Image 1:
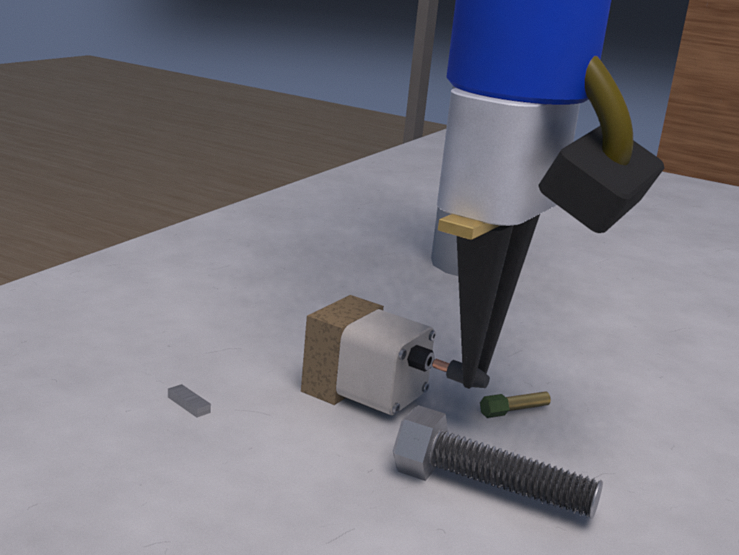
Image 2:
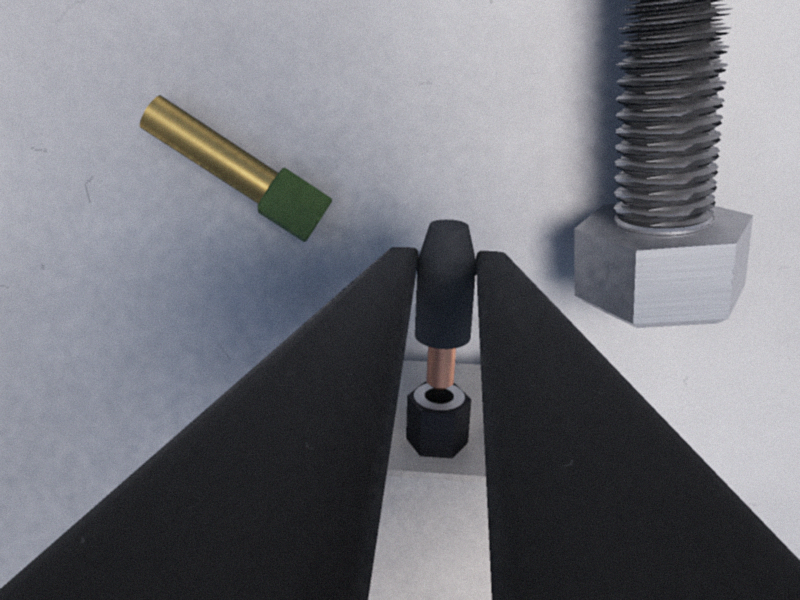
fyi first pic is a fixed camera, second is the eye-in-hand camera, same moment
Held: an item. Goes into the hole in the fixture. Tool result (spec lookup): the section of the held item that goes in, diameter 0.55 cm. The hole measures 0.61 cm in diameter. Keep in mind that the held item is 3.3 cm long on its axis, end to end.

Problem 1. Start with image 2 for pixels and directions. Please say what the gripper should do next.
It's lined up and straight, so guide it straight in.
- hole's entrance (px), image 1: [429, 361]
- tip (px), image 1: [433, 362]
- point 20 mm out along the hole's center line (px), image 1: [460, 372]
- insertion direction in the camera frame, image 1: [-0.84, -0.27, 0.47]
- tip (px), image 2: [439, 384]
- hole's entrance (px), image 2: [439, 395]
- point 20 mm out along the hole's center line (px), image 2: [443, 306]
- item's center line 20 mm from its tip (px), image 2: [445, 293]
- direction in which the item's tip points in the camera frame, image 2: [-0.02, 0.91, 0.41]
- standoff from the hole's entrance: 3 mm
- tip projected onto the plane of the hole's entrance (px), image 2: [439, 396]
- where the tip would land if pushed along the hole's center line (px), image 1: [429, 361]
